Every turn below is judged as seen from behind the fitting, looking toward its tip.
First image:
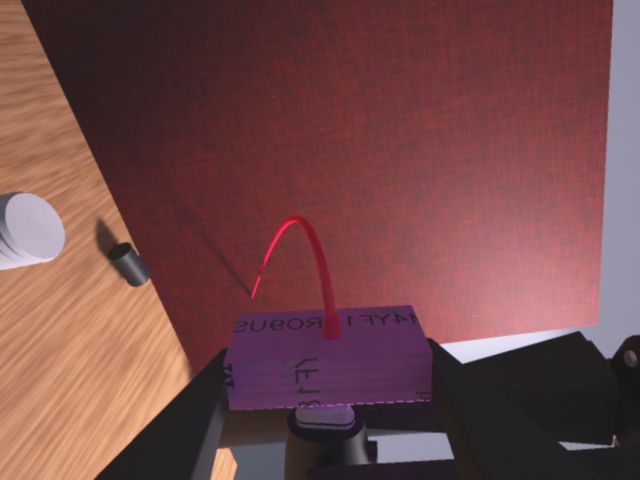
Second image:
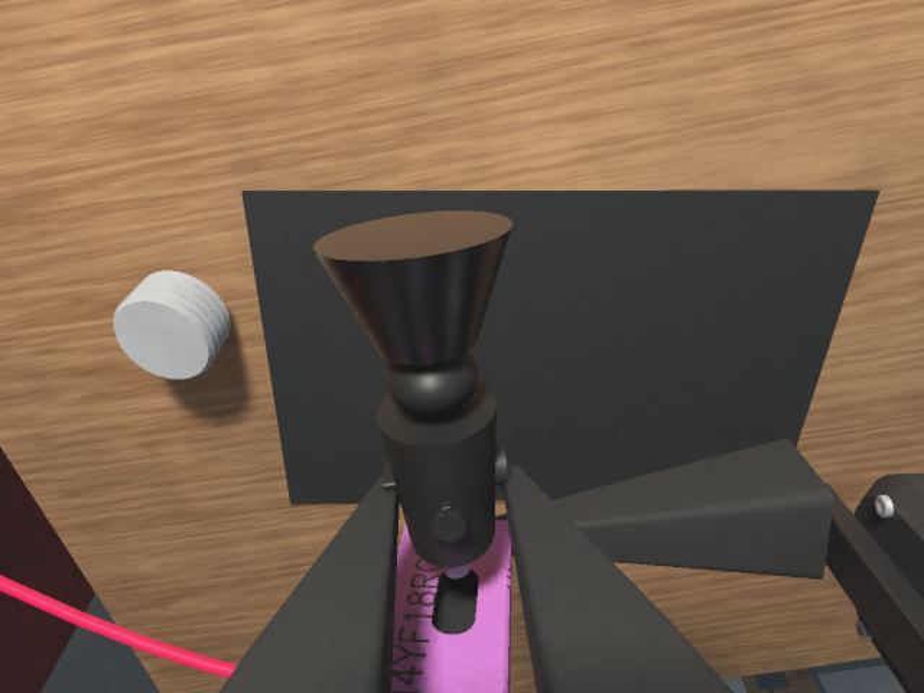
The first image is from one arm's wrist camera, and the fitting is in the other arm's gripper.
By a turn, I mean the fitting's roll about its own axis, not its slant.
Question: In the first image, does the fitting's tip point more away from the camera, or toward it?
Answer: toward
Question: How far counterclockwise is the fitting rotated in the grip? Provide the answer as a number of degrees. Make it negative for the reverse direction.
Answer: 0.5
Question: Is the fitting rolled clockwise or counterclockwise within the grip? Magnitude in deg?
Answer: counterclockwise, 0.5°
